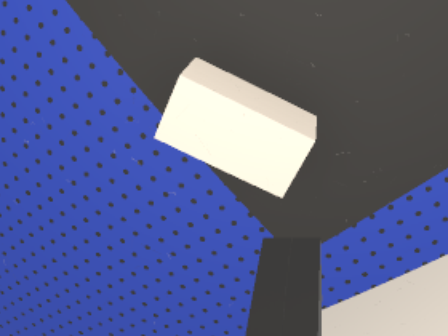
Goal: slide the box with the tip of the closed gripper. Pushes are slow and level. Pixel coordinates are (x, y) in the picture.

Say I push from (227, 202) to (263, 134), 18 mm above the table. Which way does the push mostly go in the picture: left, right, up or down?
up

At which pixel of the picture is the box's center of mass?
(237, 126)

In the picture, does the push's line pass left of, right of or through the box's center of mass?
Right of it

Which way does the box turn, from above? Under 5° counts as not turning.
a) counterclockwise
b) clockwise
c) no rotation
a
